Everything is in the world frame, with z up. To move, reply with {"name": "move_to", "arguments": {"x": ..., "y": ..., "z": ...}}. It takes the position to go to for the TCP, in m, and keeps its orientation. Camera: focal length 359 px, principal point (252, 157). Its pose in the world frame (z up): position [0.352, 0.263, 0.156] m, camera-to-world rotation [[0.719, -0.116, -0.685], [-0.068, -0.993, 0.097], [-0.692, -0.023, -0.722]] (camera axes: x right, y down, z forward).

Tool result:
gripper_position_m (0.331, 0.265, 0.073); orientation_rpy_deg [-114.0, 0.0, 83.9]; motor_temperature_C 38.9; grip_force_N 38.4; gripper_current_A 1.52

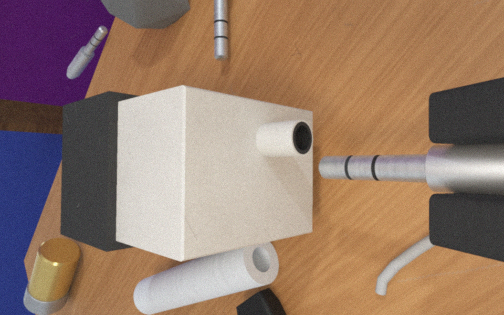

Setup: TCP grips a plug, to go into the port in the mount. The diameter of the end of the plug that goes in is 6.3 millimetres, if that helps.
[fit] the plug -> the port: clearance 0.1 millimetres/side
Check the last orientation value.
[-114.0, 0.0, 83.9]
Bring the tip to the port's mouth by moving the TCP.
{"name": "move_to", "arguments": {"x": 0.330, "y": 0.273, "z": 0.081}}
